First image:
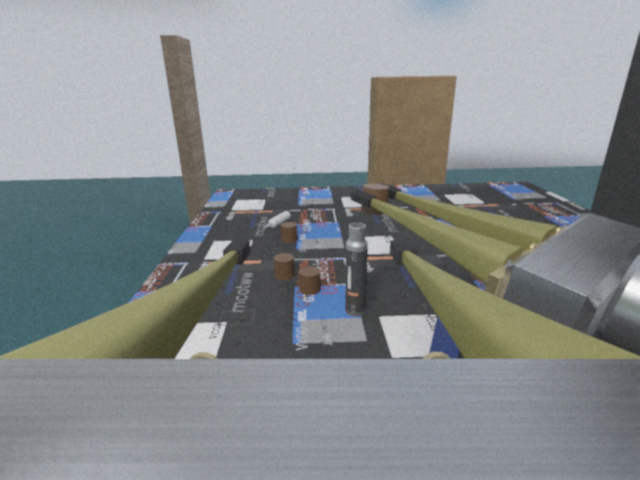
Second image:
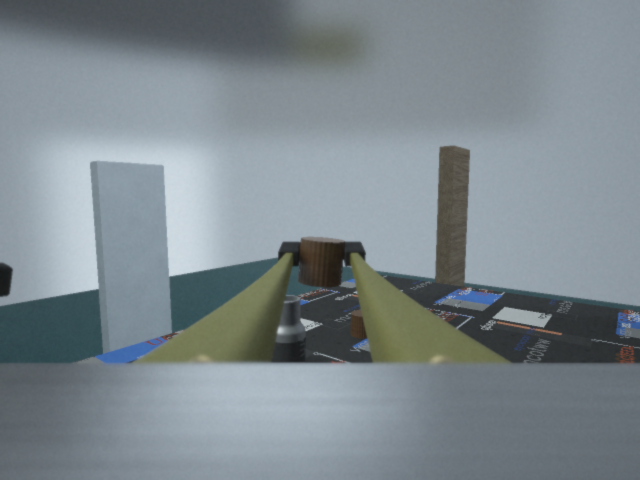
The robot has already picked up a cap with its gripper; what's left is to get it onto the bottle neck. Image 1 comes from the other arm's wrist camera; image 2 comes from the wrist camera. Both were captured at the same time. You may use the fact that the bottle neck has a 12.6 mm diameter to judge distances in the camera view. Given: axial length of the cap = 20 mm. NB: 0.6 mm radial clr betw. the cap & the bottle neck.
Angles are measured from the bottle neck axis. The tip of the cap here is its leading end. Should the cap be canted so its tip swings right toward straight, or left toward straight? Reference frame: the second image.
Right
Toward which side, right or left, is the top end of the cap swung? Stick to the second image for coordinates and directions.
right
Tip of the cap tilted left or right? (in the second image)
Left
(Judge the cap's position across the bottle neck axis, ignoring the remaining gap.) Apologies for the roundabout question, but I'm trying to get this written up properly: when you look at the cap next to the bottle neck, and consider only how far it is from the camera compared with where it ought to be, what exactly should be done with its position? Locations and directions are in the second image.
Move it farther from the camera
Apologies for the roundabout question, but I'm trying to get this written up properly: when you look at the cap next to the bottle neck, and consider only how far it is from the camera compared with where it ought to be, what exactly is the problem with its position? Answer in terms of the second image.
It's too close to the camera
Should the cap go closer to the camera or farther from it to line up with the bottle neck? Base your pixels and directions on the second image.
Farther
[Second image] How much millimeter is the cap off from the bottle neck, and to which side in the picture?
15.0 mm to the right
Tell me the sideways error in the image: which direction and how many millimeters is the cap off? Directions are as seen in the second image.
Right, 15.0 mm
